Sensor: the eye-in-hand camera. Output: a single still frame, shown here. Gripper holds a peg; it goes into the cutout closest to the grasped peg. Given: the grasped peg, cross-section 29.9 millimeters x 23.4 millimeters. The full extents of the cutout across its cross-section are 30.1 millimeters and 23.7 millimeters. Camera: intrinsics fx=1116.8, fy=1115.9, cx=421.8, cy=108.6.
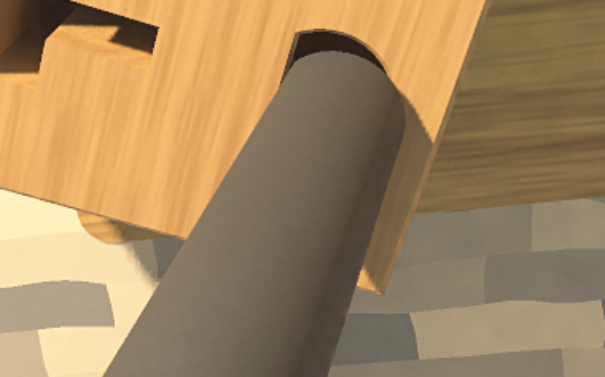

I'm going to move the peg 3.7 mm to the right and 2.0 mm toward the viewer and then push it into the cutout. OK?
No. That move goes the wrong way. Tilt the peg's rear end 6 deg to the right and 2 deg toward the viewer, pivoting on its tip. Roll it 18 deg clockwise, as seen from its rear end. Shift the peg 3.7 mm to the left and 2.0 mm toward the viewer. Then push it straight in.

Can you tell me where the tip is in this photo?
(336, 116)

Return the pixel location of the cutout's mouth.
(322, 99)

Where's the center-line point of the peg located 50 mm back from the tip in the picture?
(282, 232)

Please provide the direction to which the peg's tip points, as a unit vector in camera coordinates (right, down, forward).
[0.12, -0.40, 0.91]

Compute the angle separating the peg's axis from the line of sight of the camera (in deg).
26 deg

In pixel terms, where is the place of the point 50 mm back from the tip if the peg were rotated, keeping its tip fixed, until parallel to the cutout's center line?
(315, 229)

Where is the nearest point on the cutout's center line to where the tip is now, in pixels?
(321, 104)

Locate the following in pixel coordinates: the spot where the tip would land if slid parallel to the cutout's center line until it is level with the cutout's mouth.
(337, 111)

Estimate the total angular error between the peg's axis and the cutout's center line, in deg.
7 deg
